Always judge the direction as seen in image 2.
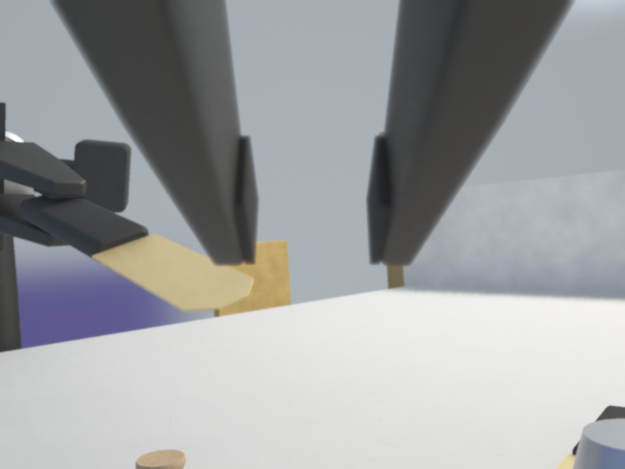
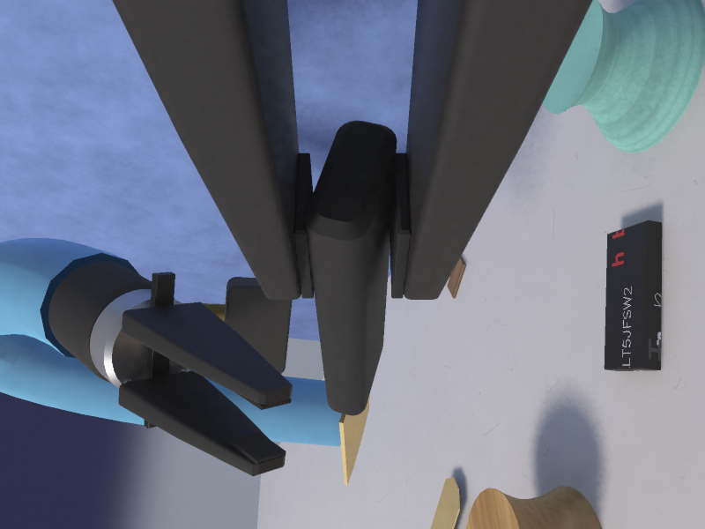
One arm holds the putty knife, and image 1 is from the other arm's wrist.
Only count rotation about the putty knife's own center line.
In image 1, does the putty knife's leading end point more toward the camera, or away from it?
toward

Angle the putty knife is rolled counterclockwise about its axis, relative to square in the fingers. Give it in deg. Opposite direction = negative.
-16
